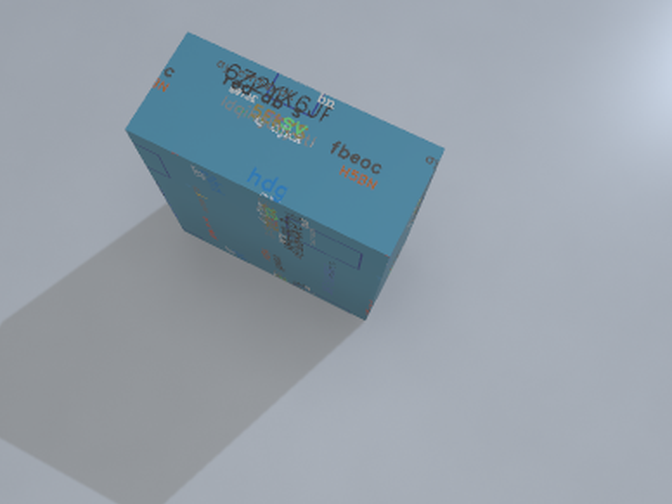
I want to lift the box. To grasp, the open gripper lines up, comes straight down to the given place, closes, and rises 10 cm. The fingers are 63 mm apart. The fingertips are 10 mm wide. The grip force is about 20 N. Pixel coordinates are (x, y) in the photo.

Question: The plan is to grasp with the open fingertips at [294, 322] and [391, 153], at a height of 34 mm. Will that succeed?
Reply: Yes.
